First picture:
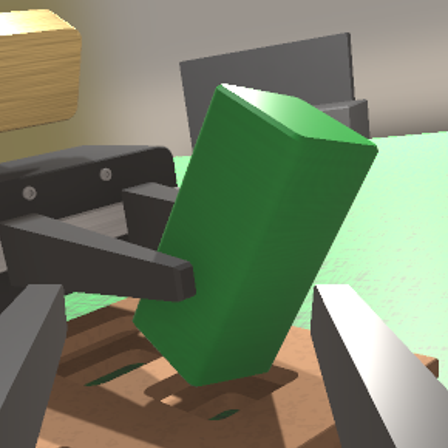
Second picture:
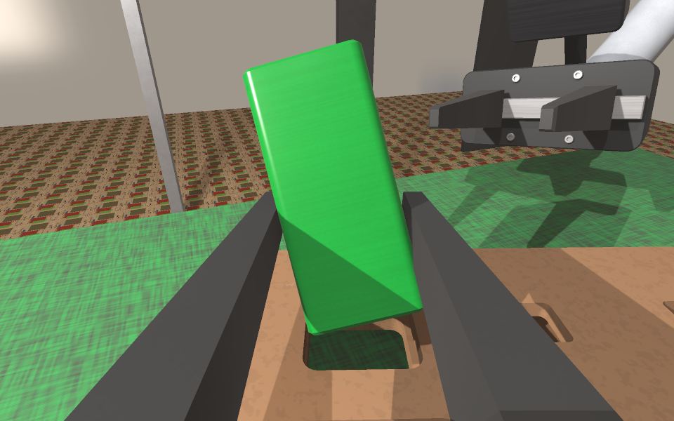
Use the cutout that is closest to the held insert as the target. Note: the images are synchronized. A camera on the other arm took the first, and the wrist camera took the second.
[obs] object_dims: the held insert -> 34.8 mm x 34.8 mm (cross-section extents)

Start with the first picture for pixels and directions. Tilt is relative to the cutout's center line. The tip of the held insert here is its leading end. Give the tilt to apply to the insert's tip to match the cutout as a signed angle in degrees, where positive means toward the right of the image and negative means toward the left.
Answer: +28°
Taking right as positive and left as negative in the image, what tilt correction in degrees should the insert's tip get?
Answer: 28°
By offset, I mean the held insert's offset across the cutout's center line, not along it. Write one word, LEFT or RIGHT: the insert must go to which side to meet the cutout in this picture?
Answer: RIGHT
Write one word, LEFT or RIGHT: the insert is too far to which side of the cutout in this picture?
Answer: LEFT
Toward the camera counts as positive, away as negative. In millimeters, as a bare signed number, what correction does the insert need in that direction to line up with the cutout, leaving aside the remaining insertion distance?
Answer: 3
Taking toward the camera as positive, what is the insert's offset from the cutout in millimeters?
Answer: -3 mm
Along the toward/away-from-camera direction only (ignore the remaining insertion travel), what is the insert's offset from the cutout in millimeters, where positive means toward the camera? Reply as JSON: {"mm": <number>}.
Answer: {"mm": -3}
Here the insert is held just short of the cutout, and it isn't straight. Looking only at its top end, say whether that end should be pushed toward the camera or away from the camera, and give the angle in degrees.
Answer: Away from the camera, 13°
